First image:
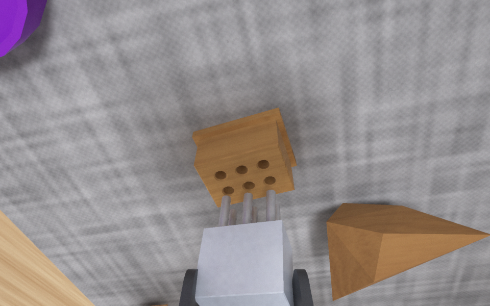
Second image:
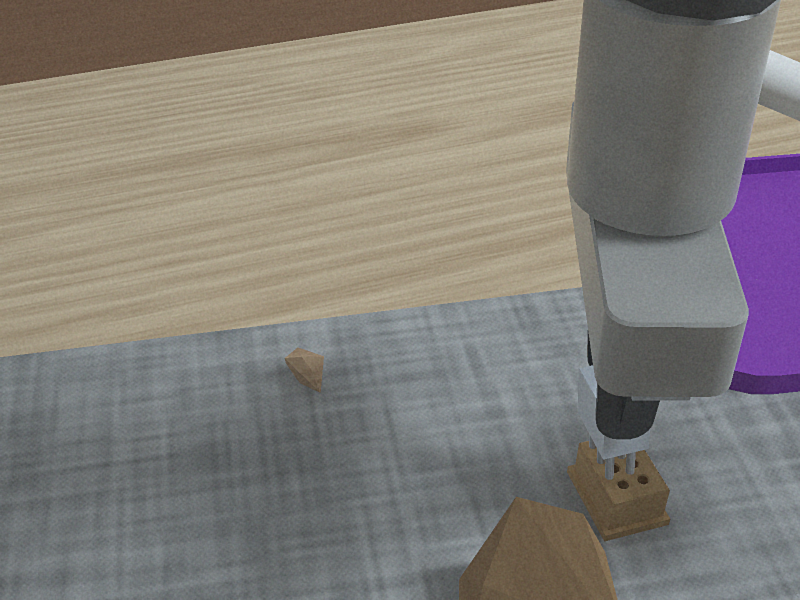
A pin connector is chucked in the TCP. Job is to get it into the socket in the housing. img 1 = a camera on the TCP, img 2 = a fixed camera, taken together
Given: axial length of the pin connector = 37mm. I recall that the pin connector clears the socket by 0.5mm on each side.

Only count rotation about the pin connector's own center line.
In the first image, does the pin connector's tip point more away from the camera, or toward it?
Away

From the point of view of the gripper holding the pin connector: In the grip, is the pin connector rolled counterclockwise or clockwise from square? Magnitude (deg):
15 degrees counterclockwise

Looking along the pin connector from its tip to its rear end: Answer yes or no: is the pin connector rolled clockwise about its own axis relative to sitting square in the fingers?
Yes

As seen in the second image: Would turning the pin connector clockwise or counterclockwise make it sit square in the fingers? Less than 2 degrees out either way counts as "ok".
Clockwise

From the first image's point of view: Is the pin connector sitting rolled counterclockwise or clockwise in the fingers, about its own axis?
Counterclockwise
